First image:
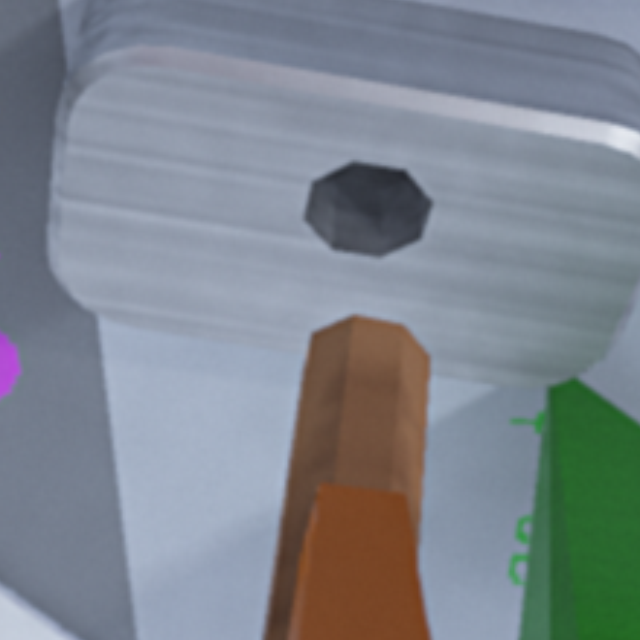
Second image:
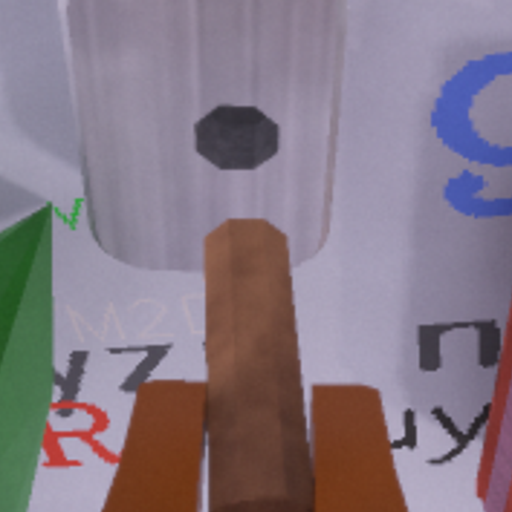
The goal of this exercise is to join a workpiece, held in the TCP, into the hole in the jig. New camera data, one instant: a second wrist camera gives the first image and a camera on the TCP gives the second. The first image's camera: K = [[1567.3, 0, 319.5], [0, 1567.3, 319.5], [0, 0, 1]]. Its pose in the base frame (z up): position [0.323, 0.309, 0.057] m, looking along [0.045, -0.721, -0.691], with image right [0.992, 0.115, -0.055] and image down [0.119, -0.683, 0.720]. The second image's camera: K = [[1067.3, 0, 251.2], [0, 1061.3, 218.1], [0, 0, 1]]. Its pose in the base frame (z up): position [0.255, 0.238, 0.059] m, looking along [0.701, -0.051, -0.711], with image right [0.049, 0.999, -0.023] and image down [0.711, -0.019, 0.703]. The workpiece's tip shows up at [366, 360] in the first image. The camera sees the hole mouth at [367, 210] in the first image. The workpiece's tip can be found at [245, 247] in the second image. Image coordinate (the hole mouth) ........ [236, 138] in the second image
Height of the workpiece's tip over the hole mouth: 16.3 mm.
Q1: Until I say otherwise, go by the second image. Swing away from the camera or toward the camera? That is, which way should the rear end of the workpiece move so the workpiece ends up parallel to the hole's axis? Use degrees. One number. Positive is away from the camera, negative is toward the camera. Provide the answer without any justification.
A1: 3.1
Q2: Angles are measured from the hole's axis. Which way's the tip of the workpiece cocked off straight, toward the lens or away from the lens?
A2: Away
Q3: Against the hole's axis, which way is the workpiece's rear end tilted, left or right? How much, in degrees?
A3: 3.8 deg right
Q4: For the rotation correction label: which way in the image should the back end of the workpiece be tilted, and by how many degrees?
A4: Left, 3.8°
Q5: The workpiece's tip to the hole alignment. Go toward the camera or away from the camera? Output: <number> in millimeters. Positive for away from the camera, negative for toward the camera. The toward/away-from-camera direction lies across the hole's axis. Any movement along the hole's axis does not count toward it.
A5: 0
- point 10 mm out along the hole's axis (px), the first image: [362, 306]
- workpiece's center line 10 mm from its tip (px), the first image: [354, 469]
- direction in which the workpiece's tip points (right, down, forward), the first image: [0.09, -0.66, 0.74]
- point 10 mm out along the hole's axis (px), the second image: [233, 201]
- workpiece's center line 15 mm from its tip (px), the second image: [252, 363]
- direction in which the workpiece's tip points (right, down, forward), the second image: [-0.05, -0.66, 0.75]
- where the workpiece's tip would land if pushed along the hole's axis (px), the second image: [249, 140]
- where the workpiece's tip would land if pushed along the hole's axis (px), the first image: [374, 197]
